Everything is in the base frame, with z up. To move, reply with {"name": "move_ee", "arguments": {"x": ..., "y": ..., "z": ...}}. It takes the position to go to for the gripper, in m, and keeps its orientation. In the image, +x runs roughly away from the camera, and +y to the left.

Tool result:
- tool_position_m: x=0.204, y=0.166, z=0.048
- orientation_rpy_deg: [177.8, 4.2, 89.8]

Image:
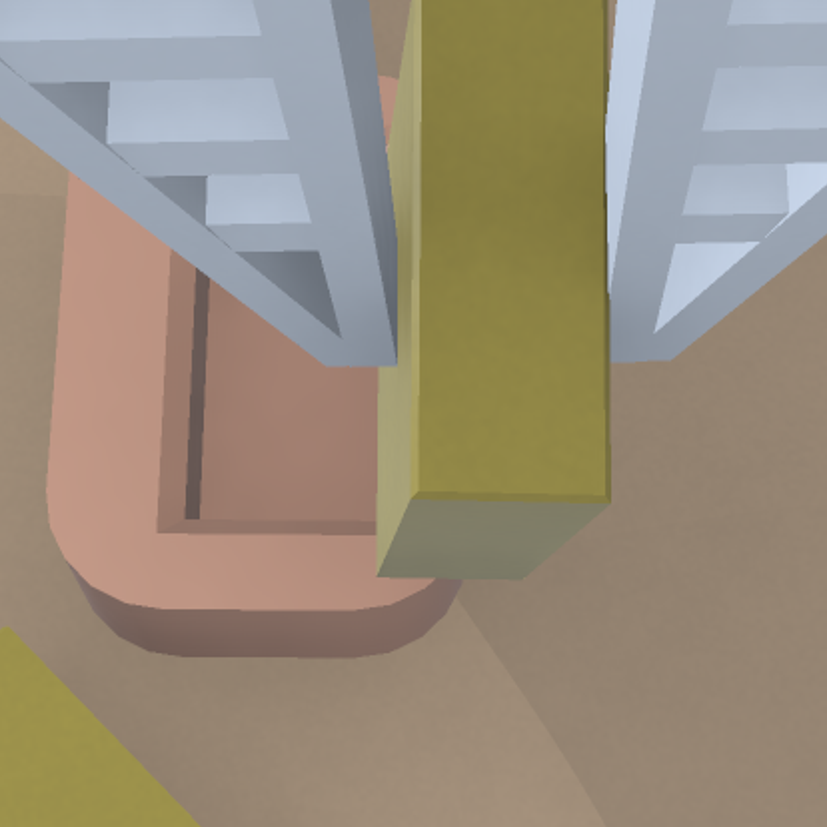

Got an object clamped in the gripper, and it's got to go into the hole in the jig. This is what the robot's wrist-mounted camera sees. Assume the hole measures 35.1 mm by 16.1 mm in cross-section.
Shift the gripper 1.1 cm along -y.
{"name": "move_ee", "arguments": {"x": 0.204, "y": 0.155, "z": 0.048}}
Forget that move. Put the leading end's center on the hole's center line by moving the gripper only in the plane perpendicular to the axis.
{"name": "move_ee", "arguments": {"x": 0.214, "y": 0.180, "z": 0.048}}
